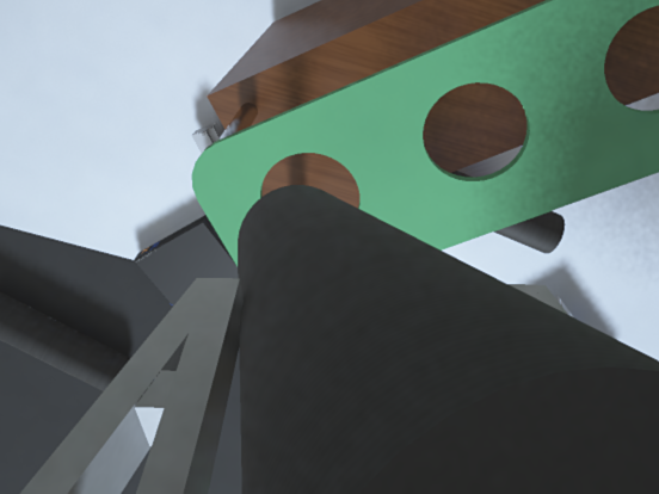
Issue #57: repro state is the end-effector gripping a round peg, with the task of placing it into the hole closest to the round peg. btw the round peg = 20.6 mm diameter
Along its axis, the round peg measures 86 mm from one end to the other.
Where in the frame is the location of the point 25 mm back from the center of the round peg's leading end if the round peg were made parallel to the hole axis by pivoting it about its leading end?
(274, 342)

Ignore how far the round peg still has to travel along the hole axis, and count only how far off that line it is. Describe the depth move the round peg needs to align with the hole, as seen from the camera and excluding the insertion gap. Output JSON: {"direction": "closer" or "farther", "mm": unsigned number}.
{"direction": "farther", "mm": 2}

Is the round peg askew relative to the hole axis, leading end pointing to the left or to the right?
left

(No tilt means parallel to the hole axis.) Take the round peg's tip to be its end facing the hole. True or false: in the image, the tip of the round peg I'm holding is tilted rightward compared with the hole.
False

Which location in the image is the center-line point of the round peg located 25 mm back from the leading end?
(316, 274)

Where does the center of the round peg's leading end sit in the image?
(297, 243)

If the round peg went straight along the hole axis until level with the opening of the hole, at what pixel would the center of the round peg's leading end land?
(309, 189)

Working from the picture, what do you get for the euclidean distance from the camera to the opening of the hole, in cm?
12.3 cm

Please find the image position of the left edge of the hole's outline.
(260, 188)

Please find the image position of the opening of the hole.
(310, 198)

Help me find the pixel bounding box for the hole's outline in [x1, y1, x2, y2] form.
[260, 152, 360, 242]

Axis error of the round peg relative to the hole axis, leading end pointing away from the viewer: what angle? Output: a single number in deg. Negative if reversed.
24

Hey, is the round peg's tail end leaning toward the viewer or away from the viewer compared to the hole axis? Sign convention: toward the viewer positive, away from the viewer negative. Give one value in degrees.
24
